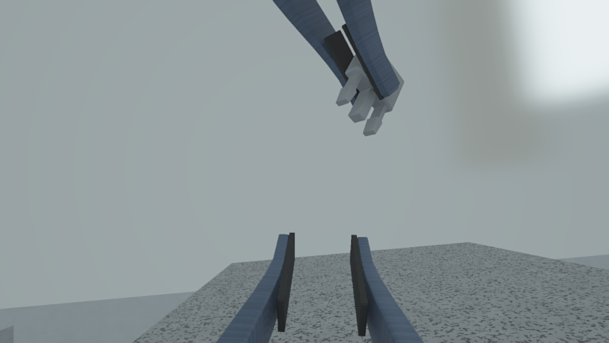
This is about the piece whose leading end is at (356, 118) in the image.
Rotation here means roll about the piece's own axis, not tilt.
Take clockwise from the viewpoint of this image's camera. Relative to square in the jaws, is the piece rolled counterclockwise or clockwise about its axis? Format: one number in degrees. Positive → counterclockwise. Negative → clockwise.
-4

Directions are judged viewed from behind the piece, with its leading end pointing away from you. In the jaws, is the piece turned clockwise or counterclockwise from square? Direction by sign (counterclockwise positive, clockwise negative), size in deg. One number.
4

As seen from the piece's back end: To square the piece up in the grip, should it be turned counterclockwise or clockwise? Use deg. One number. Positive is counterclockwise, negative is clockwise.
-4

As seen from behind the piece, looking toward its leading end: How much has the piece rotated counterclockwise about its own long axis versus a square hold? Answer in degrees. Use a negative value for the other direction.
4
